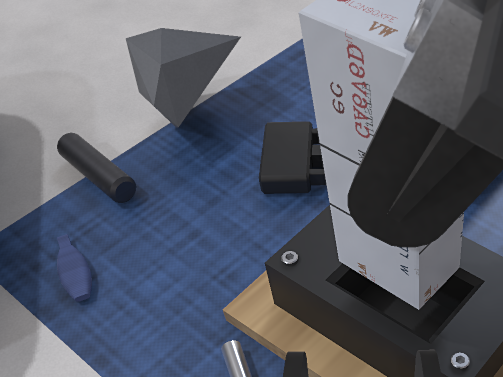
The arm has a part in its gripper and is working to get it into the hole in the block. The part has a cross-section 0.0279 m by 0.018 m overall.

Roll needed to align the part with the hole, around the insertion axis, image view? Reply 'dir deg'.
ccw 2
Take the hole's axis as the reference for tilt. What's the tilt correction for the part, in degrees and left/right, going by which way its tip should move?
3° left
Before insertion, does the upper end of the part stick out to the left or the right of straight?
left
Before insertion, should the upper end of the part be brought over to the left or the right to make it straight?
right
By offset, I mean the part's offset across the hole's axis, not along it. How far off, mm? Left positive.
1.9 mm
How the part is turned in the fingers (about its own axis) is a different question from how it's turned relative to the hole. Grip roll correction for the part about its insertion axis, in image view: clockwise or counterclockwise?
counterclockwise
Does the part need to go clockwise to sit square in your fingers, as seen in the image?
No
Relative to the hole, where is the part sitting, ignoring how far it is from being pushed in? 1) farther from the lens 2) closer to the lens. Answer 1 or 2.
2
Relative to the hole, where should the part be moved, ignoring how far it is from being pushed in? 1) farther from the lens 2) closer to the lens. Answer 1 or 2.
1
